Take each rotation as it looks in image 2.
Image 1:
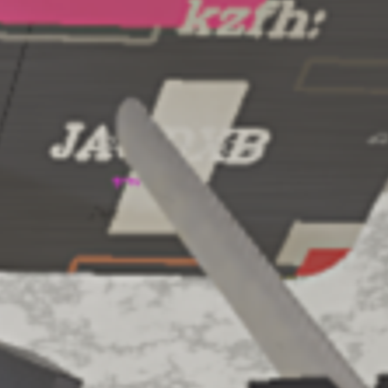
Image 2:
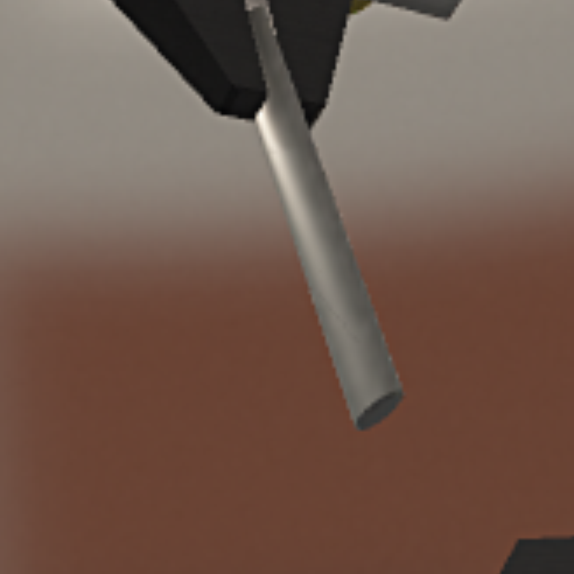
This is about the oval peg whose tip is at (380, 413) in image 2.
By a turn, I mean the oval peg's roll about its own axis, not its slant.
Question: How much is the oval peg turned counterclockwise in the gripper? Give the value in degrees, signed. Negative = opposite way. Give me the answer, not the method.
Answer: -13
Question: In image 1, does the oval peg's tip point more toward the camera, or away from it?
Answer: away
